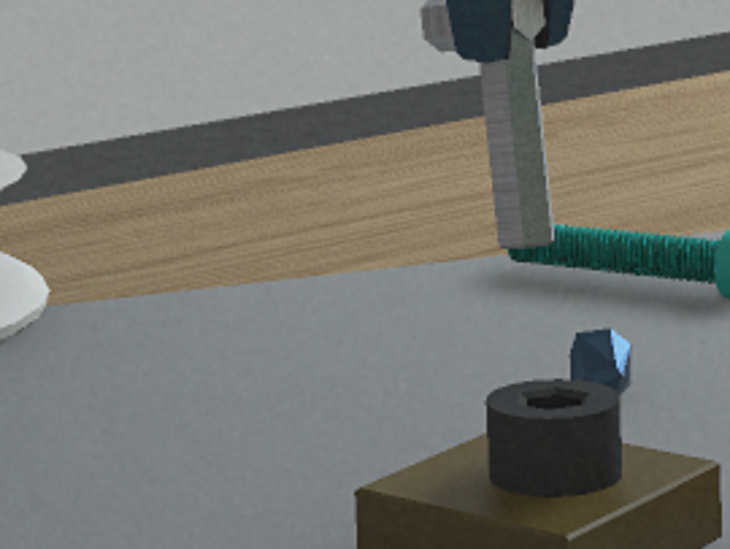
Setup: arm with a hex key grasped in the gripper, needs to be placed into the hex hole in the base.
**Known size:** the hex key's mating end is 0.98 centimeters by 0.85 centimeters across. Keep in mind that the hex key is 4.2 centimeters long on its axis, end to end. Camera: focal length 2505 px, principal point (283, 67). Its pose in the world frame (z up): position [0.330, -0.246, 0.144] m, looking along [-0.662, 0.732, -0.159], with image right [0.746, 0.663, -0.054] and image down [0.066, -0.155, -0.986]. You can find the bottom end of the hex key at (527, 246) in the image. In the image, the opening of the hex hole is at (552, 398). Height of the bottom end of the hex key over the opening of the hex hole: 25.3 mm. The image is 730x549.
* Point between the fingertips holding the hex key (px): (512, 51)
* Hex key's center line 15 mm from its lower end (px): (517, 151)
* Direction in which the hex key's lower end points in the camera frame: [0.10, 0.99, -0.03]
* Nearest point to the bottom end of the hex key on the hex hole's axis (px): (546, 243)
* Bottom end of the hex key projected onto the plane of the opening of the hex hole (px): (533, 401)
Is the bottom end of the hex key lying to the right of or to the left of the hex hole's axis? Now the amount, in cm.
0.3 cm left
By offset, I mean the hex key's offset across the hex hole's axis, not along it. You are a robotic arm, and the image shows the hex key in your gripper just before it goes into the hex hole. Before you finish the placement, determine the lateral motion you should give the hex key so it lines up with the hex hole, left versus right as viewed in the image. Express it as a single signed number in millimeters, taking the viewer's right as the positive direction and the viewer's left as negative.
+3 mm
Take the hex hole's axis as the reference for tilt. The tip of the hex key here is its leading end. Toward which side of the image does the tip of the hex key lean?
Right
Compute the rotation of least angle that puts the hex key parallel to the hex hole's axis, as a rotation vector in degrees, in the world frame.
[6, 9, 0]
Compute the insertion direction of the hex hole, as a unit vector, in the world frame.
[0.00, 0.00, -1.00]
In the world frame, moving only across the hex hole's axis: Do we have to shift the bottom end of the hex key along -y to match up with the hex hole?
No
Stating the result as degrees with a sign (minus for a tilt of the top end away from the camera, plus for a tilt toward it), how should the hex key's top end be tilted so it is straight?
+11°
